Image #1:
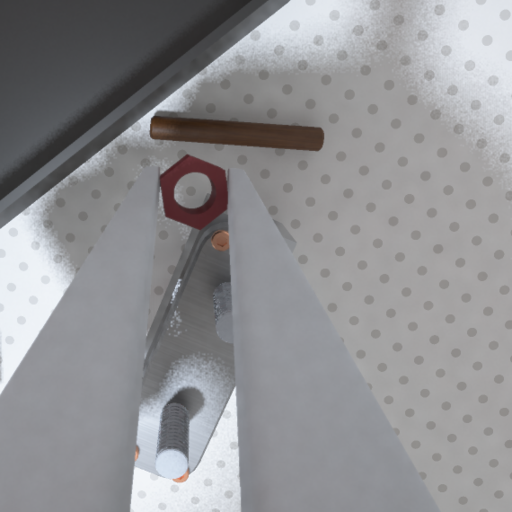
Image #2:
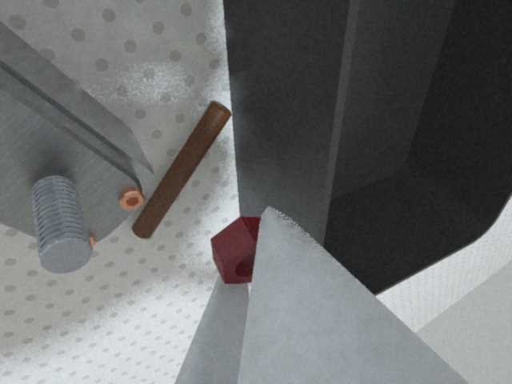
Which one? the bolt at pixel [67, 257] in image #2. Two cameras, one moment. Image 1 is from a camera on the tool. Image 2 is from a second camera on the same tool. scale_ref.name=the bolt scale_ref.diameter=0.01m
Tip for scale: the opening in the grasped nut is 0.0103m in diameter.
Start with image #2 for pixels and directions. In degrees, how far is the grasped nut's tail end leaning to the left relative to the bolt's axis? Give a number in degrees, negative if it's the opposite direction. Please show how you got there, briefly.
Leading end at (240, 237)
10 mm back along its center line: (256, 268)
If it were straight, that would be at (258, 265)
The difference has a component of 2.0 px to the left
At about 4.06 px/mm, that's 2.0 / 4.06 = 0.5 mm
Its tail end leans asin(0.5 / 10) = 3° that way, so its leading end points to the right
Answer: 3

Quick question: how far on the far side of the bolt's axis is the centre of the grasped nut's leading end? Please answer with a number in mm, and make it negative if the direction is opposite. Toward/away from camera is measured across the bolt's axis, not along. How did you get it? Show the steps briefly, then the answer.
Image #2: leading end at (240, 237), bolt at (67, 257)
Image #1: leading end at (191, 188), bolt at (233, 327)
Let g be the gap along the axis, d the offset away from image #2's camera, and s the offset to the right in image #2
s ≈ 36.4 mm
In image #2 it looks 4.8 mm out along the axis: 0.72 g + 0.67 d - 0.2 s = 4.8
In image #1 it looks -35.7 mm out along the axis: 0.43 g - 0.48 d - 0.77 s = -35.7
Solving: g = 1.0 mm, d = 16.9 mm
Answer: 16.9

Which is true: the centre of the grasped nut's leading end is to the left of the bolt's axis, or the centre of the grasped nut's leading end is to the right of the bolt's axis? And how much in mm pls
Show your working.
Leading end at (240, 237), bolt at (67, 257)
Gap along the axis ≈ 1.0 mm
Pushed straight on, it lands at (238, 235)
Its miss has a component of 163.1 px to the right
Scale that way ≈ 4.48 px/mm
Offset = 163.1 / 4.48 = 36.4 mm
Answer: 36.4 mm right

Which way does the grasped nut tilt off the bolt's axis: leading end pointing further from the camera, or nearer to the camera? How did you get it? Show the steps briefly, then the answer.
If it were straight, the grasped nut would be seen about 53° from end-on
It's seen about 58° from end-on
Its tail end leans 58 - 53 = 5° further from the camera, so its leading end points nearer to the camera
Answer: nearer

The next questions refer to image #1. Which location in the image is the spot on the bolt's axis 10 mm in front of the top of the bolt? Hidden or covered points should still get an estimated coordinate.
(236, 345)

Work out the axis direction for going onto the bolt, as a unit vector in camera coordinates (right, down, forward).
[0.05, -0.15, 0.99]

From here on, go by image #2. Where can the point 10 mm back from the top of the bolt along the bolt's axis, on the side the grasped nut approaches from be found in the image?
(74, 295)

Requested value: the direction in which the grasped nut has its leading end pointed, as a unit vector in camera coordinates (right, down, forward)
[-0.43, -0.67, 0.60]

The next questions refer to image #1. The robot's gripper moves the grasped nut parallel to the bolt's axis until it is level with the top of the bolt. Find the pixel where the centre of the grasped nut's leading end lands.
(191, 188)
